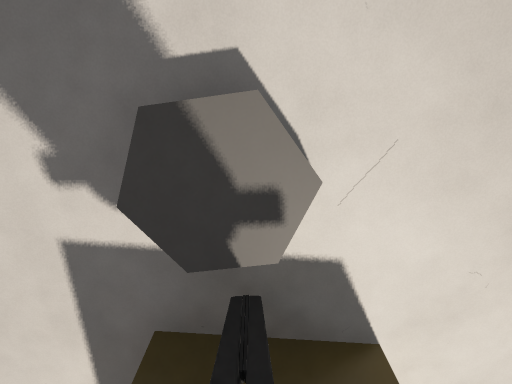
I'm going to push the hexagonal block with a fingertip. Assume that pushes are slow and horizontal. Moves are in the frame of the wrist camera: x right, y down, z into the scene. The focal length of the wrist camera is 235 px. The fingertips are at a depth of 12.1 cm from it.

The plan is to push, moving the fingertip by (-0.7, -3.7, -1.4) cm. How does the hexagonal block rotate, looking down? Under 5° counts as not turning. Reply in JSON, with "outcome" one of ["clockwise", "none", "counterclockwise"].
{"outcome": "none"}
